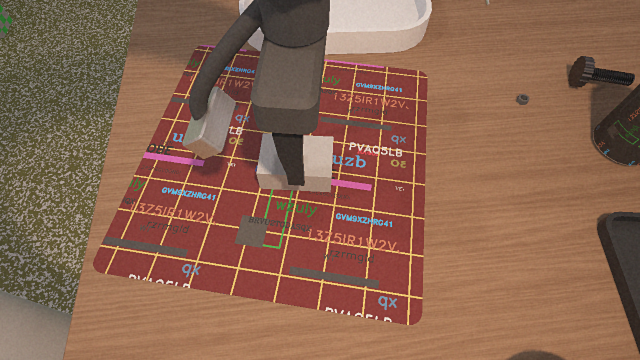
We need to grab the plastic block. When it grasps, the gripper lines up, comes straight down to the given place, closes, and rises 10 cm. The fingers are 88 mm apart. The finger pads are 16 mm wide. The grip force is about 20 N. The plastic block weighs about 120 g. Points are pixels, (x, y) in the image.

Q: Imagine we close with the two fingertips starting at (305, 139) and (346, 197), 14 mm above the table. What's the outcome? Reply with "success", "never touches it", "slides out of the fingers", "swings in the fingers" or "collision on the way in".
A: slides out of the fingers
